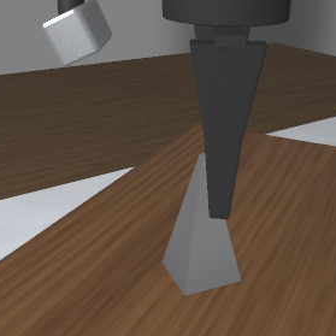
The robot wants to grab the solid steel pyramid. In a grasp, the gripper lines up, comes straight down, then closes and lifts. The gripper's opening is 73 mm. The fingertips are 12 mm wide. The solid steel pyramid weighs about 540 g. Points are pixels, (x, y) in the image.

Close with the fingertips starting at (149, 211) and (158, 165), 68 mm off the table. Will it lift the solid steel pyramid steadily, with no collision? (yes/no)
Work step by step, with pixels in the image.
Way in: clear.
Between the pads: nothing. They close 18 mm to the side of it.
Answer: no
